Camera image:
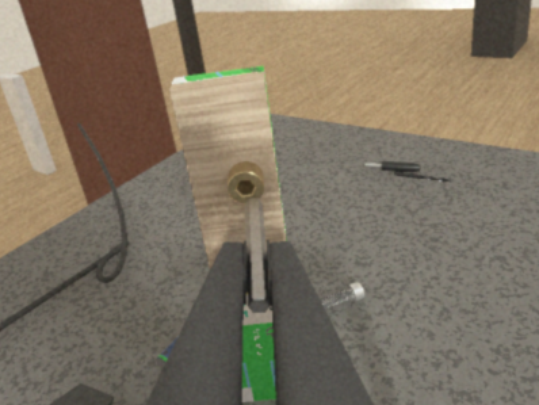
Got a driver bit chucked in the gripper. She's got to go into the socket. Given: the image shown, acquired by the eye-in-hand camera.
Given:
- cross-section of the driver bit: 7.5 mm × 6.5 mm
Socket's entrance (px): (245, 188)
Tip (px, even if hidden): (253, 204)
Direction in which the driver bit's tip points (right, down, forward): [-0.02, -0.46, 0.89]
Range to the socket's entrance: 20.9 cm
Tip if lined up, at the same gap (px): (245, 194)
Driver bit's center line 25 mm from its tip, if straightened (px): (253, 239)
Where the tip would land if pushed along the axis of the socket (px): (253, 197)
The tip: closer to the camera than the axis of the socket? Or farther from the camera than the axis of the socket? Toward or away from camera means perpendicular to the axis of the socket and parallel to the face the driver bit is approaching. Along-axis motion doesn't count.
Farther
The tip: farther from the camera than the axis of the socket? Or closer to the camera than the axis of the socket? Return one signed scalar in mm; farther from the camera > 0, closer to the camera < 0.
5
